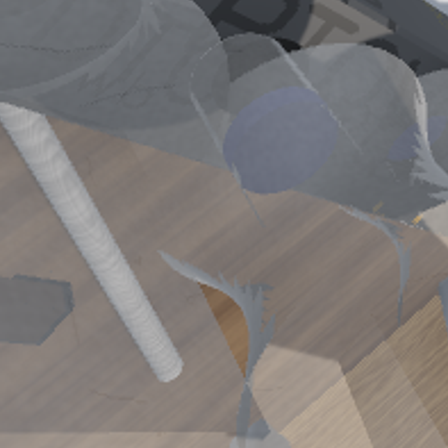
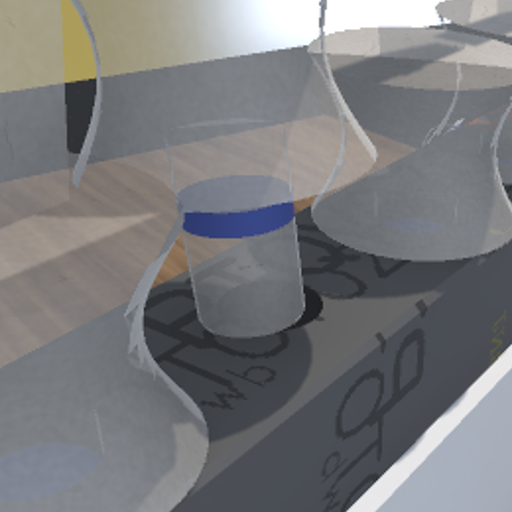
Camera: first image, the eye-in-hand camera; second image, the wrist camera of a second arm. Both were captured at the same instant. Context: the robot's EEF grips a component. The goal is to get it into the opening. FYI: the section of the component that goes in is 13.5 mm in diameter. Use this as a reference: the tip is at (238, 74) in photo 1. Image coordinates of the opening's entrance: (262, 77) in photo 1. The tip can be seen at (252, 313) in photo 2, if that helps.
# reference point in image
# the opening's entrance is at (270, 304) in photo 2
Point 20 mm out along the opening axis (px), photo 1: (313, 181)
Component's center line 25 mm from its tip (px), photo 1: (319, 196)
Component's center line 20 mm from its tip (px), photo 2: (229, 161)
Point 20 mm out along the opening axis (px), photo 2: (263, 160)
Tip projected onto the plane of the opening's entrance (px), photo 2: (253, 319)
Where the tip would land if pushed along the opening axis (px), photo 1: (236, 70)

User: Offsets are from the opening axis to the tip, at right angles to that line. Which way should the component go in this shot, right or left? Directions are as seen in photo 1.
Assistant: It should go right.

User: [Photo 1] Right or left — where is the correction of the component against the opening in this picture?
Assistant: Right

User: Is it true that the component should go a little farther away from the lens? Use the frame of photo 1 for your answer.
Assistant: Yes

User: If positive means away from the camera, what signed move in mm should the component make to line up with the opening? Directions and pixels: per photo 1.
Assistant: +3.3 mm

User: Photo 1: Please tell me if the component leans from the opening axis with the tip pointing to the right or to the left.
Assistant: Left

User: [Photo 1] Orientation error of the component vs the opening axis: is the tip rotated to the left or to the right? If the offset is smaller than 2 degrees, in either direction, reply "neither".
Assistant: Left

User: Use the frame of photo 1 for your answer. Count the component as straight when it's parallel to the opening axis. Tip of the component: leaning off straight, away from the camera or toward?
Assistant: Away

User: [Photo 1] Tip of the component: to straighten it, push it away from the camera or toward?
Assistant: Toward
